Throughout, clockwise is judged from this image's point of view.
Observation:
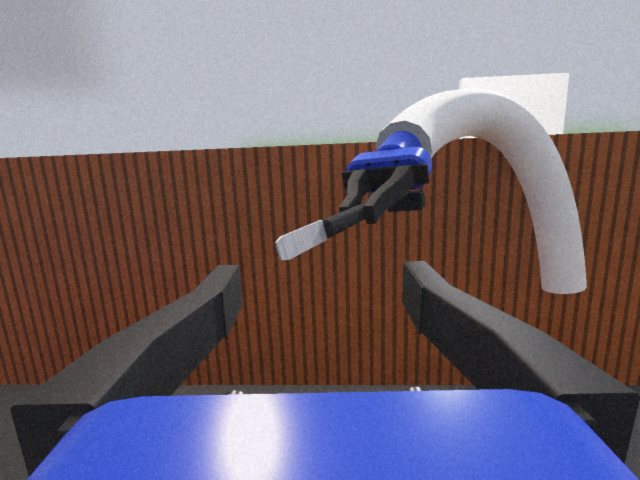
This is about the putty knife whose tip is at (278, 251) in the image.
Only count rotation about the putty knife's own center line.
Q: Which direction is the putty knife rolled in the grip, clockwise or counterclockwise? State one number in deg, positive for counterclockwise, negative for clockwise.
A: 10
